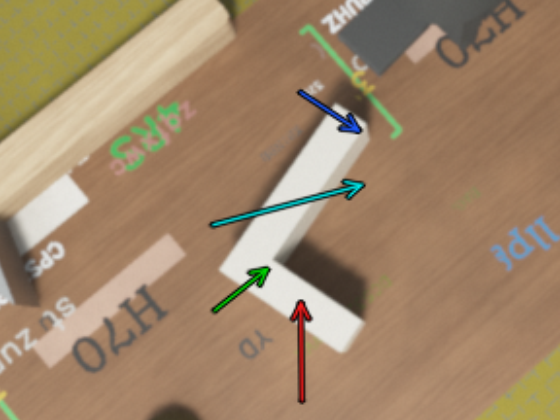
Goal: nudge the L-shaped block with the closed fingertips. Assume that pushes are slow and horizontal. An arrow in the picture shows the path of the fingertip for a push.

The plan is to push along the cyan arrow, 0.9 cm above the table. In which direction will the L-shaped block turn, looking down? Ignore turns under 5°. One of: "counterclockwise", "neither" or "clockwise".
clockwise
